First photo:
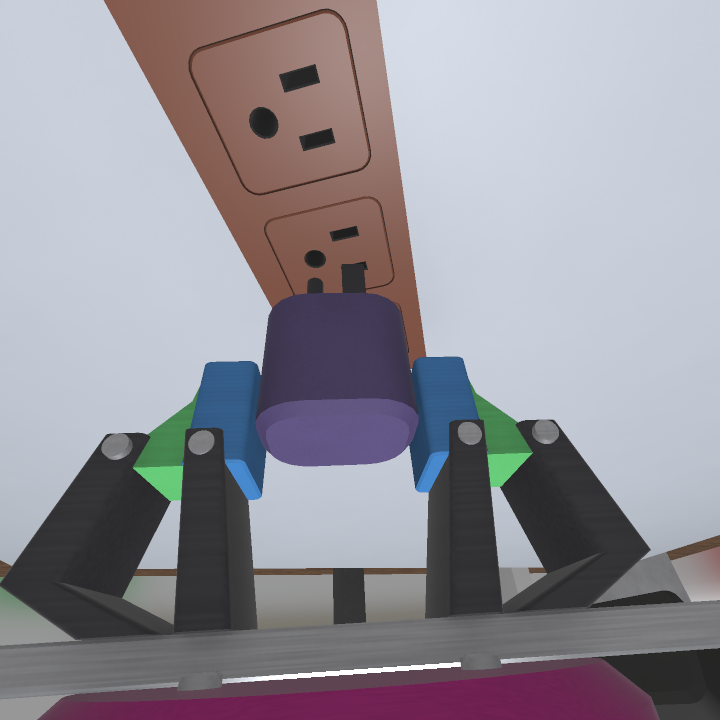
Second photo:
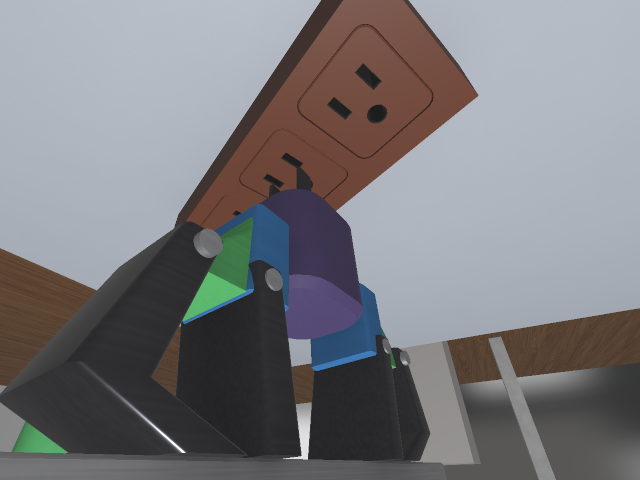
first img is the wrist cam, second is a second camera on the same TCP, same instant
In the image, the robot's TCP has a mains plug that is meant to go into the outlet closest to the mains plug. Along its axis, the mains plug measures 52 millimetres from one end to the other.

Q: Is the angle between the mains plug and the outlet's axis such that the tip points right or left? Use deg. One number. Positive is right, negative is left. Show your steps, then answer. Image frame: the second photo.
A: Tip at (298, 189)
50 mm back along its center line: (301, 310)
If it were straight, that would be at (297, 312)
The difference has a component of 3.9 px right
At about 3.57 px/mm, that's 3.9 / 3.57 = 1.1 mm
Its tail end leans asin(1.1 / 50) = 1° that way, so its tip points left
Final answer: -1
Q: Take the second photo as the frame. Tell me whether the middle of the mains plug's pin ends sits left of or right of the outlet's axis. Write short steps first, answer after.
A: Tip at (298, 189), outlet at (293, 177)
Gap along the axis ≈ 9.2 mm
Pushed straight in, it lands at (298, 173)
Its miss has a component of 5.4 px right
Scale that way ≈ 2.52 px/mm
Offset = 5.4 / 2.52 = 2.1 mm
Final answer: Right
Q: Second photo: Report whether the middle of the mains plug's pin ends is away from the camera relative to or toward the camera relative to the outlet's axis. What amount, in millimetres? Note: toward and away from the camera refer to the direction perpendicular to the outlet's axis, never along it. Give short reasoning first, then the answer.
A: The second photo: tip at (298, 189), outlet at (293, 177)
The first photo: tip at (334, 282), outlet at (333, 255)
Let g be the gap along the axis, d the offset away from the second photo's camera, and s the offset to the right in the second photo
s ≈ 2.2 mm
In the second photo it looks 4.3 mm out along the axis: 0.66 g + 0.75 d - 0.01 s = 4.3
In the first photo it looks 7.9 mm out along the axis: 0.58 g - 0.52 d + 0.63 s = 7.9
Solving: g = 9.2 mm, d = -2.3 mm
Final answer: 2.3 mm toward
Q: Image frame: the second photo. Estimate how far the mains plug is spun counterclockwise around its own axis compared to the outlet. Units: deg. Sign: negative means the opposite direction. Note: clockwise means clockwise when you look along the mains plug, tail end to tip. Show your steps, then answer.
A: Across its tip, its midline runs from (284, 198) to (313, 180)
Matched to the outlet, that would run from (287, 200) to (310, 177)
So it's rolled about 14° clockwise
Final answer: -14
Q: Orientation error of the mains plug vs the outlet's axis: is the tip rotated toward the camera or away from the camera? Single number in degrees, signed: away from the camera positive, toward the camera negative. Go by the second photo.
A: +2
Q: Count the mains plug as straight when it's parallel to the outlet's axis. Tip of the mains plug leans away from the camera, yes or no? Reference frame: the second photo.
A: Yes
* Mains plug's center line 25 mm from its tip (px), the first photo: (336, 346)
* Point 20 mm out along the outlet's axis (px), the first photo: (333, 298)
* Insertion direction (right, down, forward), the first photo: [-0.05, -0.77, 0.63]
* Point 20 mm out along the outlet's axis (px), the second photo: (292, 214)
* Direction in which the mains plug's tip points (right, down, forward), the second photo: [-0.05, -0.79, 0.60]
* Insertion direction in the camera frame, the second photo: [-0.03, -0.81, 0.58]
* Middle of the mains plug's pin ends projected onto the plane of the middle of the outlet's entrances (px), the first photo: (334, 263)
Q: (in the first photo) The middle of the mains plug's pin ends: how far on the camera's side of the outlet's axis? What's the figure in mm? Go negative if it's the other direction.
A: -3.1
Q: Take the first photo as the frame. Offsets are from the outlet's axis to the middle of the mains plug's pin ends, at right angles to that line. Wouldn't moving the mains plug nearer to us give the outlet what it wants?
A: Yes
